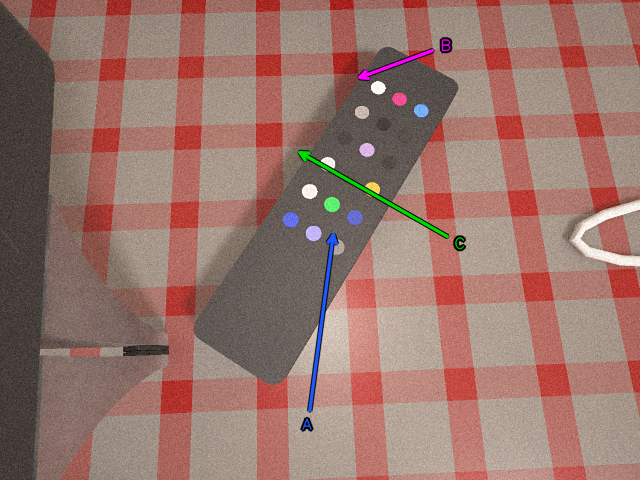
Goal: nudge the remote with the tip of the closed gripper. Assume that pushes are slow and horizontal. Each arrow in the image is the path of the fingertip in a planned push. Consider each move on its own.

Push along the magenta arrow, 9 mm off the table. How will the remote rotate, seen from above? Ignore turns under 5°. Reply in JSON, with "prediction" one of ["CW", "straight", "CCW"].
{"prediction": "CCW"}

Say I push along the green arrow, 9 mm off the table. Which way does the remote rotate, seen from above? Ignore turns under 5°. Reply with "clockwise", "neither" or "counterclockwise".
counterclockwise
